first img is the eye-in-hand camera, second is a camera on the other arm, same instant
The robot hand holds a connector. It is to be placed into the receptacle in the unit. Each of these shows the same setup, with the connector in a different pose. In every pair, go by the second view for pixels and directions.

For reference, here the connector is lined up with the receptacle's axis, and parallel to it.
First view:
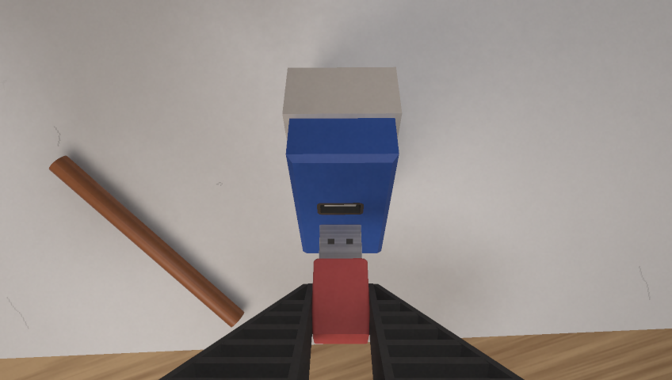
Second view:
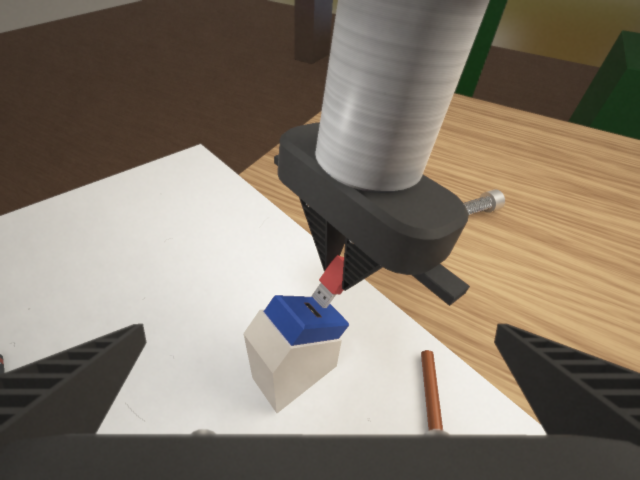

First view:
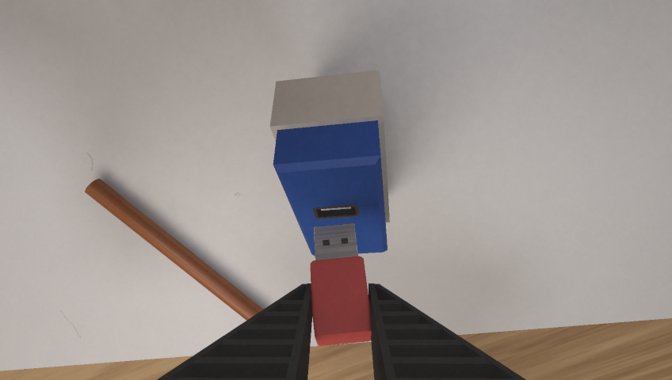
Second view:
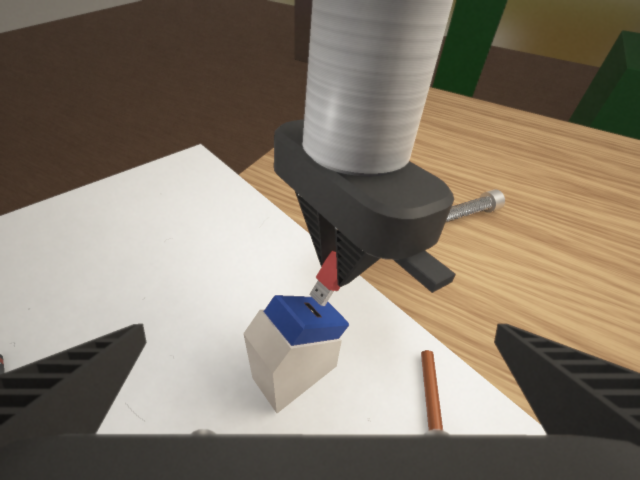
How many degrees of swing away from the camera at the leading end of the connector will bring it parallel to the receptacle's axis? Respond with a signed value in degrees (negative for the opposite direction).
1.6
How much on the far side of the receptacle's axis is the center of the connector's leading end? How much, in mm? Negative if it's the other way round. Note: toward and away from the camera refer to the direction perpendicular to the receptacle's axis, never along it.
-3.3
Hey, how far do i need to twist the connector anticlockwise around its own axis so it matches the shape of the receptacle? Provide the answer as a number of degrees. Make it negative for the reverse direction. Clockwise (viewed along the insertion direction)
4.5
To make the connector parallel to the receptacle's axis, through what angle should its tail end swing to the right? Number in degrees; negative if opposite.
4.4
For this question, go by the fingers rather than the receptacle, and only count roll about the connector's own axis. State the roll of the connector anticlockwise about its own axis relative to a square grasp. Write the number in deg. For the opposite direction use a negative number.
2.8
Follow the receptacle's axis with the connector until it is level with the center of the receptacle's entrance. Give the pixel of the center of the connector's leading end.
(309, 310)

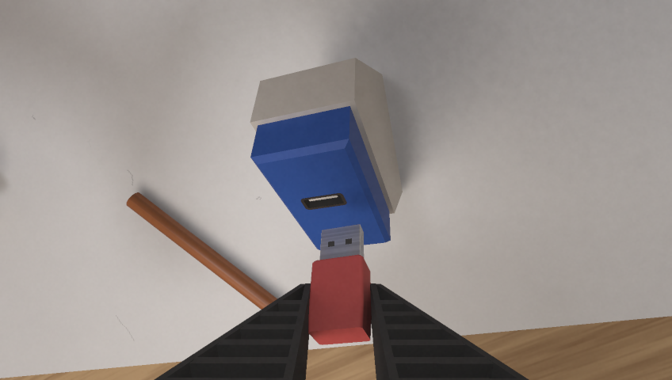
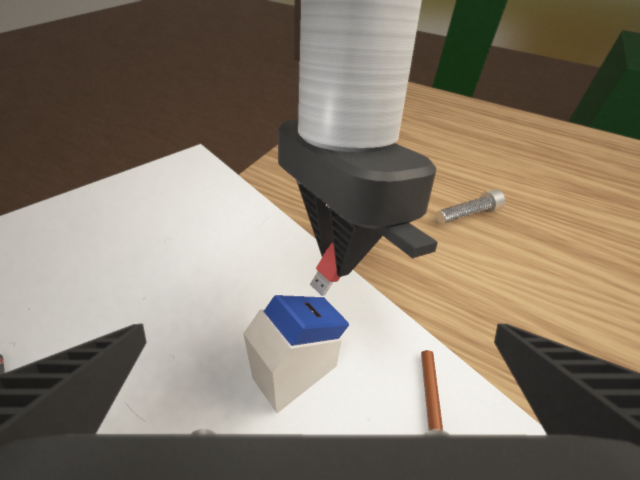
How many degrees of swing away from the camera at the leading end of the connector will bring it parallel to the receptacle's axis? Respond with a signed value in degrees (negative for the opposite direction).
-2.8
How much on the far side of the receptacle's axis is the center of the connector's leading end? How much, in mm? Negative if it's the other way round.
3.7
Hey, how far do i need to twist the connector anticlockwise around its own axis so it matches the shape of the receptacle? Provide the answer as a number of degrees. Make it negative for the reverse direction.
-0.2
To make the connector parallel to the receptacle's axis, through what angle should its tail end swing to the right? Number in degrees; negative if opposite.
3.5
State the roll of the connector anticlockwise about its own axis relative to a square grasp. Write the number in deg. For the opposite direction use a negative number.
17.0
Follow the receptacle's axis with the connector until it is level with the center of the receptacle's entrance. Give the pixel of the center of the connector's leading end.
(307, 303)

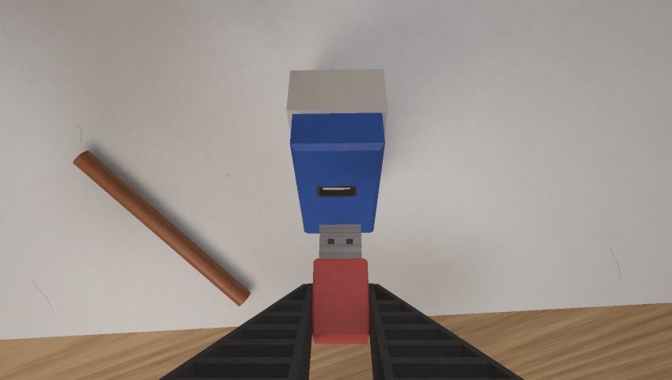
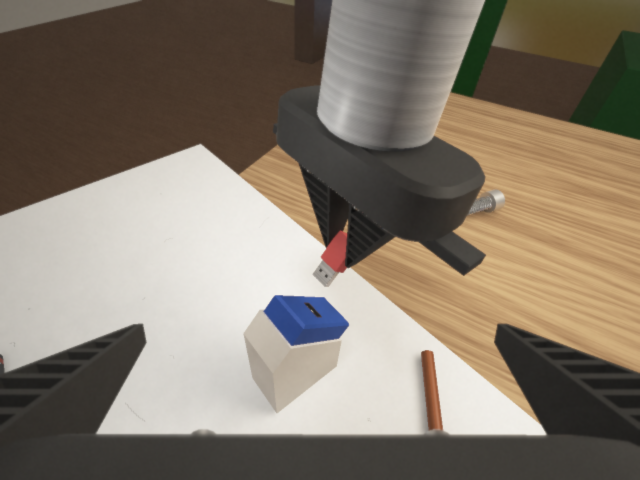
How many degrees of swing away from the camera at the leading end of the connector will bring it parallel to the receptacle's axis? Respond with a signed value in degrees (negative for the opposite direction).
-0.4
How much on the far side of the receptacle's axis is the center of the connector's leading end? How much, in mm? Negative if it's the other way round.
-11.2
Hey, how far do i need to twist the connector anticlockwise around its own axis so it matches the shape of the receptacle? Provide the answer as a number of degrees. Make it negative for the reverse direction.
0.2
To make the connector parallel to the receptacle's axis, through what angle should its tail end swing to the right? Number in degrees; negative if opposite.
-0.3
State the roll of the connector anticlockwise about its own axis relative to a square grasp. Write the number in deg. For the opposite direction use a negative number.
0.0
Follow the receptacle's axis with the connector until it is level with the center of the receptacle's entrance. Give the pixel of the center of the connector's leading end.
(300, 308)

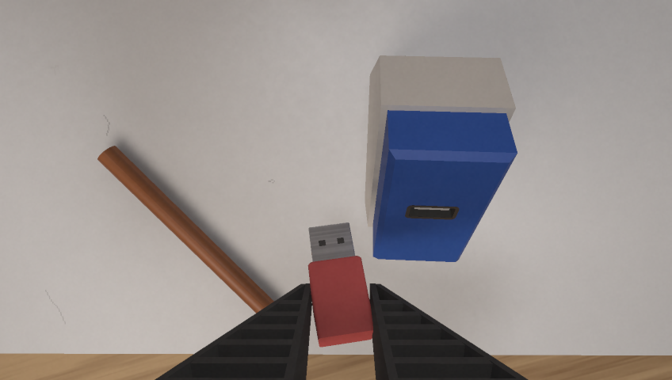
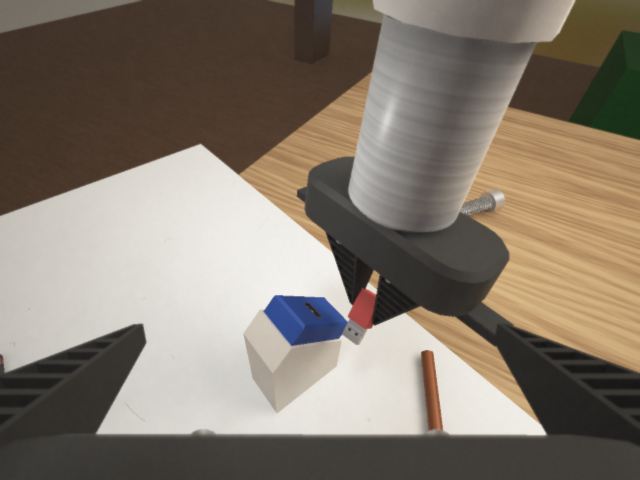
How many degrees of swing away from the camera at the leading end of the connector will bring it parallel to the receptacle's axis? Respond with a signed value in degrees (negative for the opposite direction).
5.3
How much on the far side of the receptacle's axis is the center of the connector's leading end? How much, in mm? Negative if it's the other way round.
-2.8
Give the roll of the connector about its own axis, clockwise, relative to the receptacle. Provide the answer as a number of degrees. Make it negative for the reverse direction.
0.0
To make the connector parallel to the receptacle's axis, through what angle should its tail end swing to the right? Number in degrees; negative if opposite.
9.7
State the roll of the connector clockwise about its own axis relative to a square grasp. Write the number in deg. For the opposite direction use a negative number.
0.1
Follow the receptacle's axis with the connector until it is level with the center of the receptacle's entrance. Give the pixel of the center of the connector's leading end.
(349, 341)

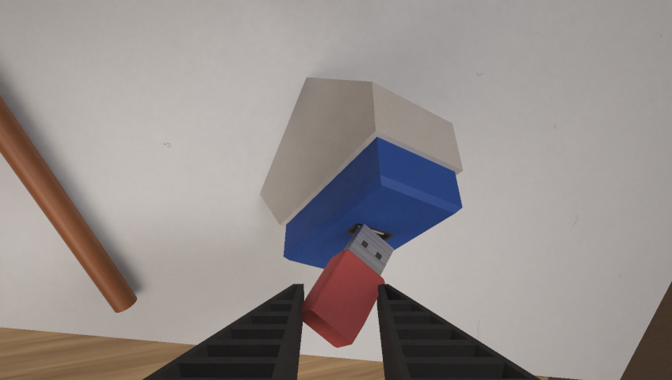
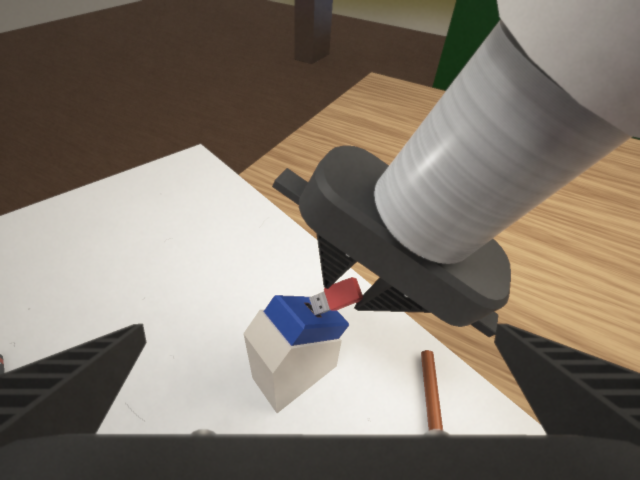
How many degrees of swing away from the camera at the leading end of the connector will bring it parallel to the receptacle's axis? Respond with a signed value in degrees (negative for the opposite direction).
-6.0
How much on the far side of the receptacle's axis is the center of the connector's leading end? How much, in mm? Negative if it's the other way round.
-2.6
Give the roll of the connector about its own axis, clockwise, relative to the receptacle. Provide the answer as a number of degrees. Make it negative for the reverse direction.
-2.8
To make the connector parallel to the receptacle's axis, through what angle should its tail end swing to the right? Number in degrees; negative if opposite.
-28.4
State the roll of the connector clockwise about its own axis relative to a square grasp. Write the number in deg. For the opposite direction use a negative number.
31.9
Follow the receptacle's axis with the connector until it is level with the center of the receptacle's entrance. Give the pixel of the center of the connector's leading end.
(310, 310)
